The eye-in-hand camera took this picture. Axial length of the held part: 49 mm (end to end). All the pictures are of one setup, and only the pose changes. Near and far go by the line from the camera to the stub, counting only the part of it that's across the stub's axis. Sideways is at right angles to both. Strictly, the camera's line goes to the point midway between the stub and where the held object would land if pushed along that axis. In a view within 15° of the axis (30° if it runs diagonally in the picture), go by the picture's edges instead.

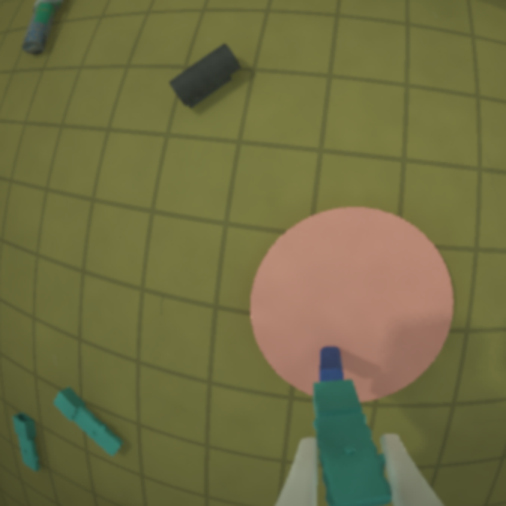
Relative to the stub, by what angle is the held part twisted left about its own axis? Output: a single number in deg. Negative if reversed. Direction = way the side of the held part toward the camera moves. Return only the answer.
0.0
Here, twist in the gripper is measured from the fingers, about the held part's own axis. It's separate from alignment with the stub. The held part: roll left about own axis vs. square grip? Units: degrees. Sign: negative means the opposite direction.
-1.0
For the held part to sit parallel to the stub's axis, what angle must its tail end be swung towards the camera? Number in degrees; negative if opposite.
+17.2
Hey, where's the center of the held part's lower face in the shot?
(332, 391)
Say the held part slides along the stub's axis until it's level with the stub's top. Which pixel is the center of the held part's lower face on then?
(332, 381)

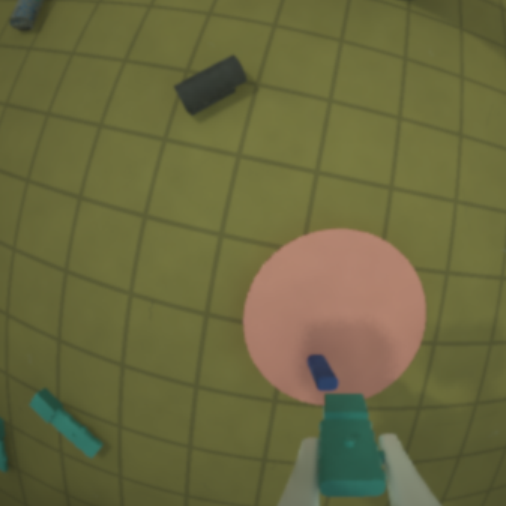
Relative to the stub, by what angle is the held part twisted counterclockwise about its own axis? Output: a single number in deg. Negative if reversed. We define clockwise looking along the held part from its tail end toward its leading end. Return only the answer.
-0.2
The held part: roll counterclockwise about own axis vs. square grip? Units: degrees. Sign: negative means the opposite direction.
-3.7
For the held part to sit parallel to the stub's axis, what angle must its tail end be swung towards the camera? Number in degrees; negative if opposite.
-4.7
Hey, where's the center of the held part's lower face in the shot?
(343, 406)
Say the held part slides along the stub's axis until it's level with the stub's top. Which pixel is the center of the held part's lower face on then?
(330, 382)

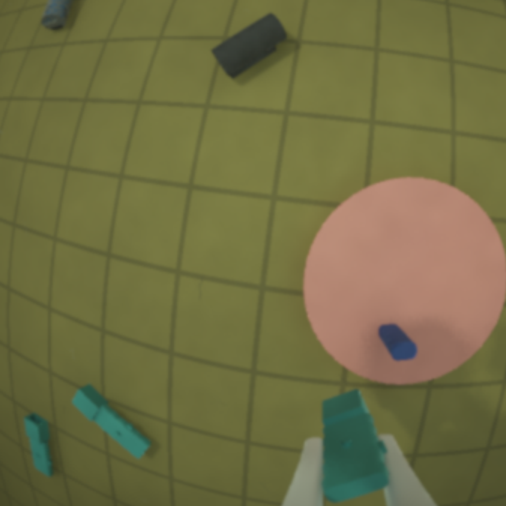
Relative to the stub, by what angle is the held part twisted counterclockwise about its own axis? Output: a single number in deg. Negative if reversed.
+20.7
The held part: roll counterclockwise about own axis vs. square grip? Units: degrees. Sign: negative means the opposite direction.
+20.7
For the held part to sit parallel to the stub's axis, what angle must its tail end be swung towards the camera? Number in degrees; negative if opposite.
0.0
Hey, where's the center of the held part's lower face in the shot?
(345, 406)
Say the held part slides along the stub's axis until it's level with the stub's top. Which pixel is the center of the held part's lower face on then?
(345, 406)
